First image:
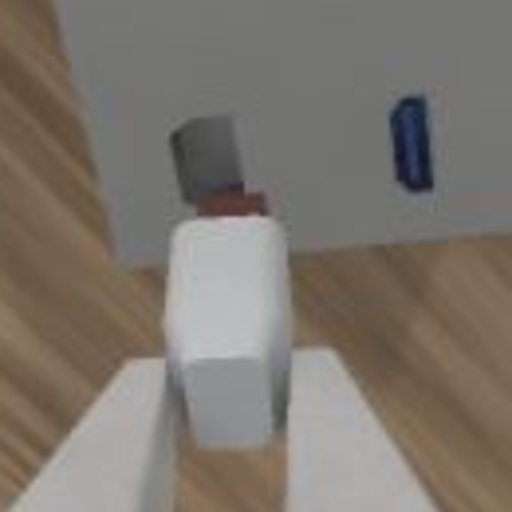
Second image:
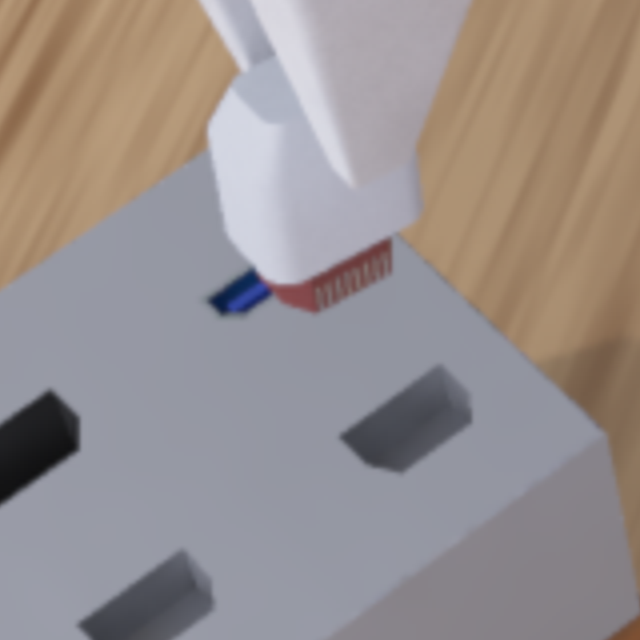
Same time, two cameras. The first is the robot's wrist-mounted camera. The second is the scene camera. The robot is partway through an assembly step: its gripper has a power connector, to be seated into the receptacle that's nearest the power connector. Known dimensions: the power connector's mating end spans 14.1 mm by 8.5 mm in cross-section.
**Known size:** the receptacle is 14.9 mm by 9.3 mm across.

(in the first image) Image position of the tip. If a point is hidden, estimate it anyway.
(236,241)
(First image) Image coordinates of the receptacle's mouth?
(207,166)
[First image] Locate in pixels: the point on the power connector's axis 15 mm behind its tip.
(233,317)
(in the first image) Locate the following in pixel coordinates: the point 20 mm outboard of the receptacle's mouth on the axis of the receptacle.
(191,238)
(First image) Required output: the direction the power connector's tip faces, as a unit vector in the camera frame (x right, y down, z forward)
[-0.01, -0.68, 0.73]
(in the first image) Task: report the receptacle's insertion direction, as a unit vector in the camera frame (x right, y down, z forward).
[0.05, -0.60, 0.80]
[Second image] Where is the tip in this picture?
(334,272)
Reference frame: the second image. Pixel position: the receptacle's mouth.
(413,423)
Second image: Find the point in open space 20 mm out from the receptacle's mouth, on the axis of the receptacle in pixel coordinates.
(385,321)
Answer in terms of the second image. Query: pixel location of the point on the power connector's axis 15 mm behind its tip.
(318,177)
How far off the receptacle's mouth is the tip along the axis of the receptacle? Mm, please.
24.0 mm
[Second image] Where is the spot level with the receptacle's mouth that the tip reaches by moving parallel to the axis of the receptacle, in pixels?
(369,396)
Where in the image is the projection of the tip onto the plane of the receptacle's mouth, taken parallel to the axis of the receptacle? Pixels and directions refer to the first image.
(251,153)
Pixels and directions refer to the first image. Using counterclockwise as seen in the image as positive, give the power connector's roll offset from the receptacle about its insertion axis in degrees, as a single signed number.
-4
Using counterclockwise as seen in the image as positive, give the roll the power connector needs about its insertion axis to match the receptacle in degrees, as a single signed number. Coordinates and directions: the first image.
4
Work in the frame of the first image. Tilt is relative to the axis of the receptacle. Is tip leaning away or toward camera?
toward
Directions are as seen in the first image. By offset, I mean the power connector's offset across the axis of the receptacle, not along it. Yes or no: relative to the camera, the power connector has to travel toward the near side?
No
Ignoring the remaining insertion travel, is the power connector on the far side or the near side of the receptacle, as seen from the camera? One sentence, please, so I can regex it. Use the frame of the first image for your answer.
It is on the near side.
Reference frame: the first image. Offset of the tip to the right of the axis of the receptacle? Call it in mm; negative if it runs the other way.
5.7
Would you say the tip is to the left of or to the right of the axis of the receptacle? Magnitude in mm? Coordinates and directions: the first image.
5.7 mm right
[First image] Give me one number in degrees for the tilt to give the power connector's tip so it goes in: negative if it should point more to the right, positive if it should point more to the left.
-5°
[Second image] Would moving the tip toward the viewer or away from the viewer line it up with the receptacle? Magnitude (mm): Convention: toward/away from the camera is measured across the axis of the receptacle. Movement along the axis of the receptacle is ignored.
5.4 mm toward
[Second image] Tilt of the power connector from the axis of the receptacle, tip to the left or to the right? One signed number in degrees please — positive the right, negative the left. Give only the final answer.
-5
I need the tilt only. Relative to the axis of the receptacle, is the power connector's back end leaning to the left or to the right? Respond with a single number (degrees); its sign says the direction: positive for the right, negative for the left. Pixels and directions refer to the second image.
5
